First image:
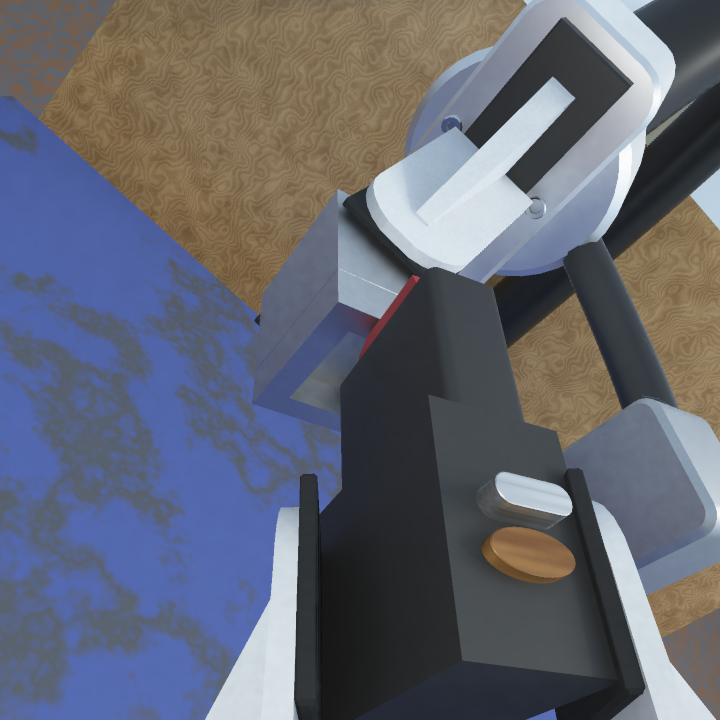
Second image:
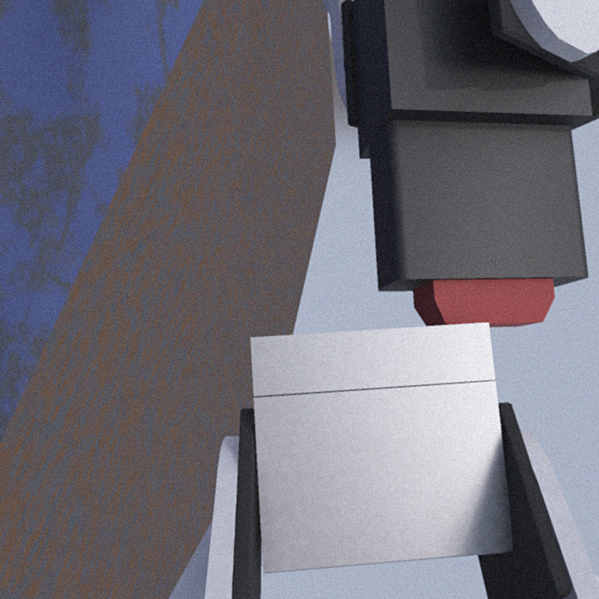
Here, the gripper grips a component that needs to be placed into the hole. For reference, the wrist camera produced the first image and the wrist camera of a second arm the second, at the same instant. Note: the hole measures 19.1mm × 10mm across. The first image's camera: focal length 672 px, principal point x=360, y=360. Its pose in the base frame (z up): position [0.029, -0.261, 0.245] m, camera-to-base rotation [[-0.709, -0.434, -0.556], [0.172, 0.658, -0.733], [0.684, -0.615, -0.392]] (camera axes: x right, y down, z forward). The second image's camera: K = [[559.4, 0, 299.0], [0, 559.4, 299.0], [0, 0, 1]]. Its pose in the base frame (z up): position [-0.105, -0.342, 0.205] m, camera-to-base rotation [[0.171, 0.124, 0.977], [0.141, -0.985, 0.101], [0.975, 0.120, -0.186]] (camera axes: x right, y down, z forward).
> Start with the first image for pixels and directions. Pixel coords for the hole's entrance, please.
x=344, y=376
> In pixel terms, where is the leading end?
x=407, y=313
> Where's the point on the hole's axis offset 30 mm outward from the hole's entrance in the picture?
x=347, y=557
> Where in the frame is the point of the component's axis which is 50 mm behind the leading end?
x=451, y=693
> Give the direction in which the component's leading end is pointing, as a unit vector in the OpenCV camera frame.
[-0.04, -0.76, 0.65]
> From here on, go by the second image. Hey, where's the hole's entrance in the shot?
x=358, y=336
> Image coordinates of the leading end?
x=484, y=325
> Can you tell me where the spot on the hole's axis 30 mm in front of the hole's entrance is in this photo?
x=341, y=124
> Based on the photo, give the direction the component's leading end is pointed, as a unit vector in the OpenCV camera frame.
[0.04, 0.99, -0.14]
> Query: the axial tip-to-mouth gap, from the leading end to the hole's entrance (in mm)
0.3 mm
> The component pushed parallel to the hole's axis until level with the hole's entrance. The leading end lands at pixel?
x=484, y=328
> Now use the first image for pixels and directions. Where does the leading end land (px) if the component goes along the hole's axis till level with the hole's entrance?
x=407, y=312
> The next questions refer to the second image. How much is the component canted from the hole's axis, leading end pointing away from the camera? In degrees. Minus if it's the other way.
-1
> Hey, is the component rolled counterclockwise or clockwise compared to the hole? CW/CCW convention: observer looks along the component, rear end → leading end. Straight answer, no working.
counterclockwise
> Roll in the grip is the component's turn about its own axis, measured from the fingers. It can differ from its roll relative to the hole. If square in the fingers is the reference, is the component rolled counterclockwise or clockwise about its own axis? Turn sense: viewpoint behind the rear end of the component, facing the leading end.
clockwise
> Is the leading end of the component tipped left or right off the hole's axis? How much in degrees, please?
left, 1 deg
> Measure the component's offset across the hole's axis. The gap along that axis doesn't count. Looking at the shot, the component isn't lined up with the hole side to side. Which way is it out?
Right
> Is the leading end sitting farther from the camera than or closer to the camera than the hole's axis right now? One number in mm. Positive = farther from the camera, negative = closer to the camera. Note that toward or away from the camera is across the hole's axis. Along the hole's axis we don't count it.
4.6
